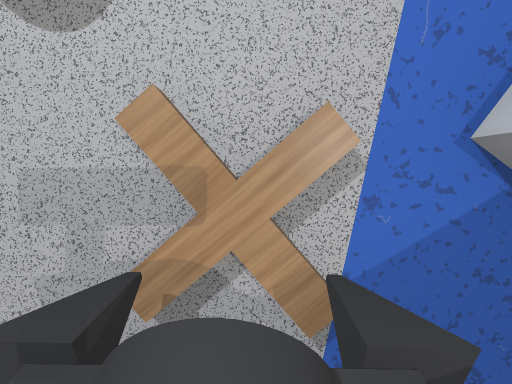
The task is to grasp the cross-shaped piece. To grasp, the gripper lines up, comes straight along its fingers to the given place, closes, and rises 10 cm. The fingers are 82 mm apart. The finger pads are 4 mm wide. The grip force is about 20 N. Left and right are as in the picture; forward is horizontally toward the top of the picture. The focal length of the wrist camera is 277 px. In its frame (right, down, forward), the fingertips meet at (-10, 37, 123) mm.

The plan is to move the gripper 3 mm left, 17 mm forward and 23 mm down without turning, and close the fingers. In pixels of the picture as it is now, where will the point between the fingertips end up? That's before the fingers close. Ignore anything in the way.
(231, 226)

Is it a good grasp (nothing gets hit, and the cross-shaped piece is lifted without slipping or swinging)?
No.

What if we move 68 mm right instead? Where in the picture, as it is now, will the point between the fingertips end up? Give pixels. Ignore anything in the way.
(387, 276)

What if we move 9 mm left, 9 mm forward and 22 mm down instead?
(220, 242)

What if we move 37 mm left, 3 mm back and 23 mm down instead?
(167, 265)

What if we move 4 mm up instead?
(232, 279)

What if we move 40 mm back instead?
(234, 361)

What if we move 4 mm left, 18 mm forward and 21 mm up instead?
(218, 250)
